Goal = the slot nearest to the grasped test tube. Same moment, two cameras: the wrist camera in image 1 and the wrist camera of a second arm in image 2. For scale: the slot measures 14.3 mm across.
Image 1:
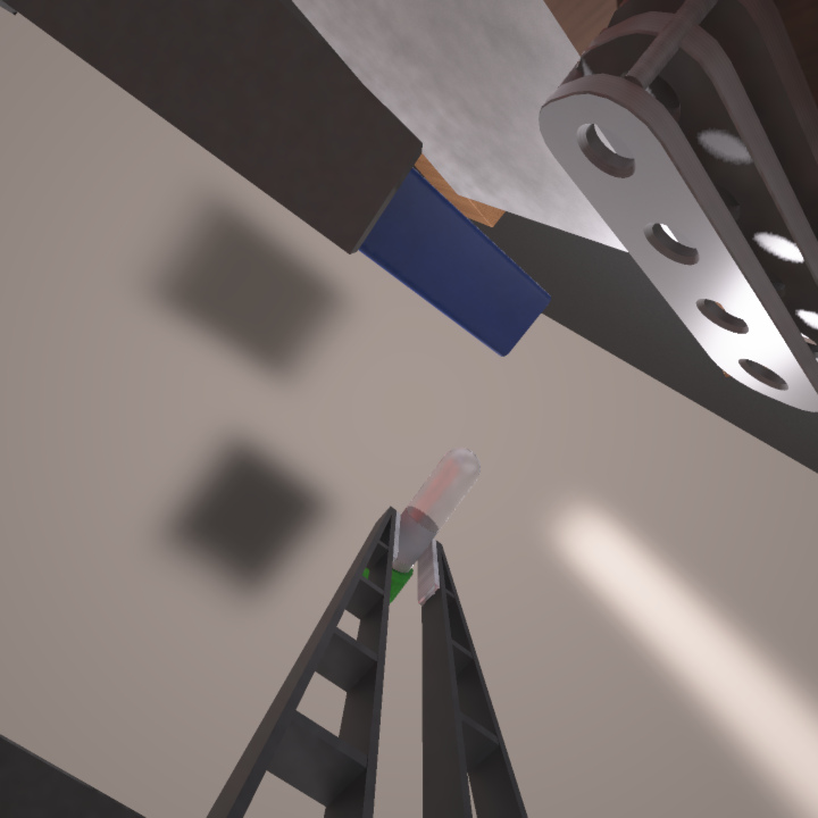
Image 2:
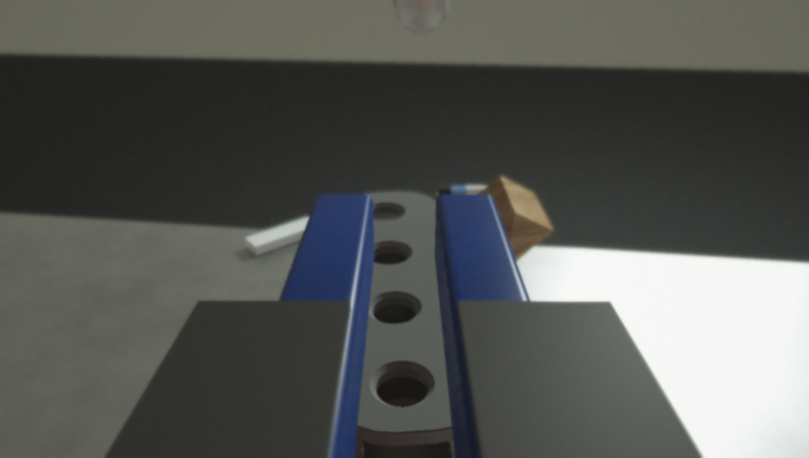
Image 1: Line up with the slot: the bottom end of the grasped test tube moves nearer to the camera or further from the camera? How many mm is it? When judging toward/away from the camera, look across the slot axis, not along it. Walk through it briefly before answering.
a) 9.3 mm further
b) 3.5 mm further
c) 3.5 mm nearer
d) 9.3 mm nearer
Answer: Image 1: tip at (472, 452), slot at (670, 244)
Image 2: tip at (423, 32), slot at (394, 306)
Let g be the gap along the axis, d the offset away from image 1's camera, and s the offset to the right in image 1
s ≈ -3.0 mm
In image 1 it looks 80.3 mm out along the axis: 0.93 g + 0.38 d = 80.3
In image 2 it looks 9.0 mm across the axis (right is positive): 0.76 d - 0.65 s = 9.0
Solving: g = 82.6 mm, d = 9.3 mm
Answer: d

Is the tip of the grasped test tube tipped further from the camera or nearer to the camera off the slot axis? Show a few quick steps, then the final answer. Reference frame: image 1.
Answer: If it were straight, the grasped test tube would be seen about 100° from end-on
It's seen about 97° from end-on
Its tail end leans 100 - 97 = 3° nearer to the camera, so its tip points further from the camera
Answer: further
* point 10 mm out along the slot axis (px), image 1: (644, 273)
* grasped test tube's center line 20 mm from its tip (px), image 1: (437, 498)
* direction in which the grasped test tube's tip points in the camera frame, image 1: [0.57, -0.81, -0.12]
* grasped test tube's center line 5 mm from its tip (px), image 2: (421, 11)
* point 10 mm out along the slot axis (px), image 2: (394, 280)
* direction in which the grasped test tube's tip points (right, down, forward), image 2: [0.11, 0.89, 0.45]
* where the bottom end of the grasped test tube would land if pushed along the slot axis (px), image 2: (422, 299)
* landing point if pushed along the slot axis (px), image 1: (652, 248)
